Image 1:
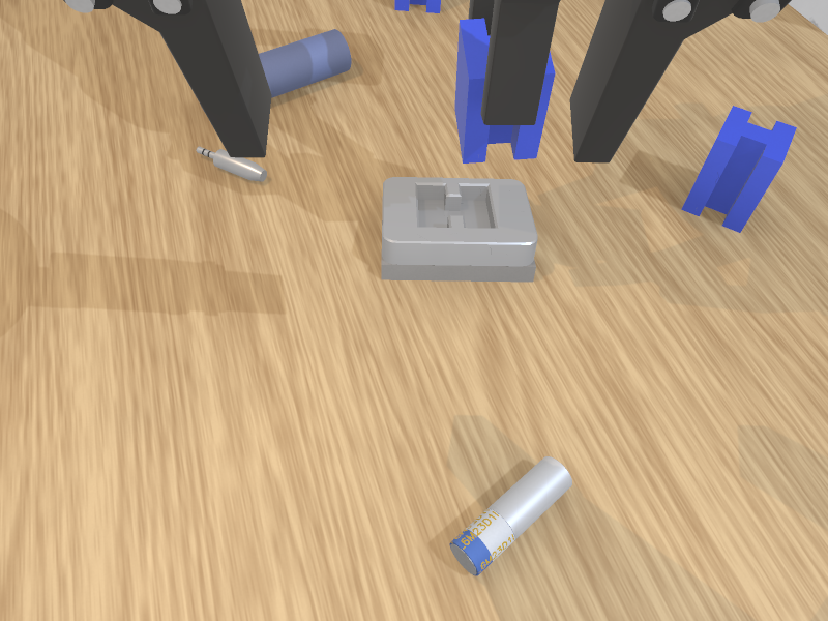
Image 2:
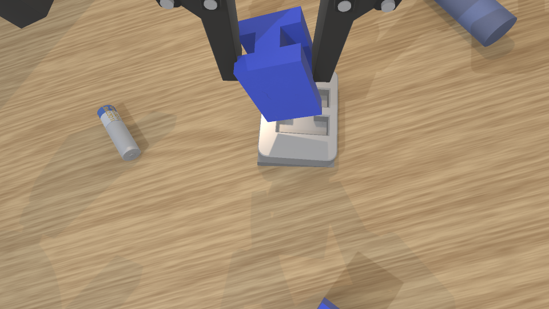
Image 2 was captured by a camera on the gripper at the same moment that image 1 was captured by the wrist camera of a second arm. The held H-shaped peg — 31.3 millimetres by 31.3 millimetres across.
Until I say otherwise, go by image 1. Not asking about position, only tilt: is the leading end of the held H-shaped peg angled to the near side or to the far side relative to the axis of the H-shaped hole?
Far side
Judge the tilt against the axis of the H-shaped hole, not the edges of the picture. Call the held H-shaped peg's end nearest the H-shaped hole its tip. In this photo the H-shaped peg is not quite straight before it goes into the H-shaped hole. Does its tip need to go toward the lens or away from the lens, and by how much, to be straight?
Toward the lens, 19°
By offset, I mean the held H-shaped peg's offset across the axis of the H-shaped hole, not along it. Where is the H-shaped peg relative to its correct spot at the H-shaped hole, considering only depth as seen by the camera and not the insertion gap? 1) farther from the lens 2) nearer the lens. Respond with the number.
2
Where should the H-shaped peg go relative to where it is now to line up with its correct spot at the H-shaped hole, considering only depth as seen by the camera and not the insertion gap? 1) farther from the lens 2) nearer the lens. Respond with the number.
1
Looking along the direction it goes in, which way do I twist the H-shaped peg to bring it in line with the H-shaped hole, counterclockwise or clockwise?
Twist it 3° clockwise.
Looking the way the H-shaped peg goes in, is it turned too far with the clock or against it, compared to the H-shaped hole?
Against it
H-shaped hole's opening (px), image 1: (455, 204)
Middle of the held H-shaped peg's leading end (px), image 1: (494, 132)
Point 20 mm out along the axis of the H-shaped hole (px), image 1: (458, 168)
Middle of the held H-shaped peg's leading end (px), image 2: (294, 94)
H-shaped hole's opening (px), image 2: (303, 109)
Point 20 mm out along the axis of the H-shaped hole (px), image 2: (306, 95)
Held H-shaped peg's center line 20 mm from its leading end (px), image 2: (284, 74)
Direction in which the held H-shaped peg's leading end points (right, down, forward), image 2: [0.32, 0.39, 0.87]
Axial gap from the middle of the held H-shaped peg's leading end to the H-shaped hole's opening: 43.2 mm
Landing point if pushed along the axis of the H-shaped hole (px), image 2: (290, 125)
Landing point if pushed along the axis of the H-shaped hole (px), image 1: (483, 215)
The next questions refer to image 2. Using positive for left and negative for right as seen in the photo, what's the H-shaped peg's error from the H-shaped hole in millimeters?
+7.3 mm
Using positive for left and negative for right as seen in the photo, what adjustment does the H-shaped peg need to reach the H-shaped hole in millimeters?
-7.3 mm
